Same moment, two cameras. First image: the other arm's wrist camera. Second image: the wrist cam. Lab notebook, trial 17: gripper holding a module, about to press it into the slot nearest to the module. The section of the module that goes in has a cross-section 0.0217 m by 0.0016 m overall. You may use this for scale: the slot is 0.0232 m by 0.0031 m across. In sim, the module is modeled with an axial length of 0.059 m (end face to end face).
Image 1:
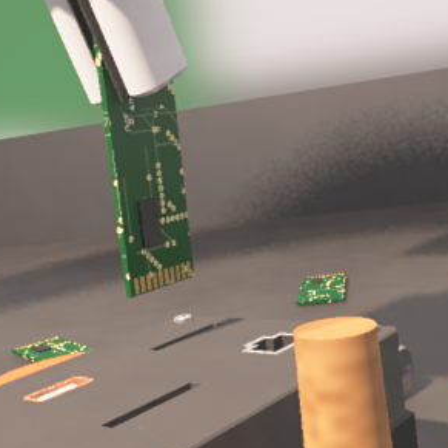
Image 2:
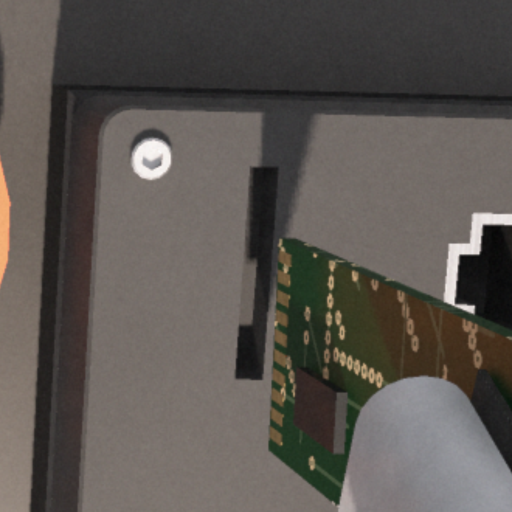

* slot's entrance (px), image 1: [186, 336]
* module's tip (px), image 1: [161, 286]
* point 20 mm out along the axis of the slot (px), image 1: [174, 254]
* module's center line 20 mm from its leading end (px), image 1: [151, 200]
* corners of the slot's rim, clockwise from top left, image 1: [148, 349], [212, 323], [222, 324], [157, 350]
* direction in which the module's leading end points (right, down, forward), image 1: [0.10, 0.97, 0.23]
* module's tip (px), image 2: [280, 344]
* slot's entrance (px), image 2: [256, 274]
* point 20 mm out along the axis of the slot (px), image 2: [310, 306]
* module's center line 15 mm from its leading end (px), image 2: [333, 377]
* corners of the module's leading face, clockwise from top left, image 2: [278, 237], [294, 237], [283, 449], [267, 449]
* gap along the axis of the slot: 13.4 mm
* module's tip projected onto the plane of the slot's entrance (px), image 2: [247, 320]
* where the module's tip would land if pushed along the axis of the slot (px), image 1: [170, 342]
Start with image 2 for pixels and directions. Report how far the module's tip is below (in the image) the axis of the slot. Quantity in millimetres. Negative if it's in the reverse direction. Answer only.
5.0
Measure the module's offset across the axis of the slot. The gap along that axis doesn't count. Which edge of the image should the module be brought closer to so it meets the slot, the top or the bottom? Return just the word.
top
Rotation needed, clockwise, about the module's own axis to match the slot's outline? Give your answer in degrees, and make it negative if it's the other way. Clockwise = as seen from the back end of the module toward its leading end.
1
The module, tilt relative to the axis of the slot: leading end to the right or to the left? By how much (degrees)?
3 degrees left
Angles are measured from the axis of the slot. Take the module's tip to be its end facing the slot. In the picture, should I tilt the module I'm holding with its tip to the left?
No
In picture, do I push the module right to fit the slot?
Yes
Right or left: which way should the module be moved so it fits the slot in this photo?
right
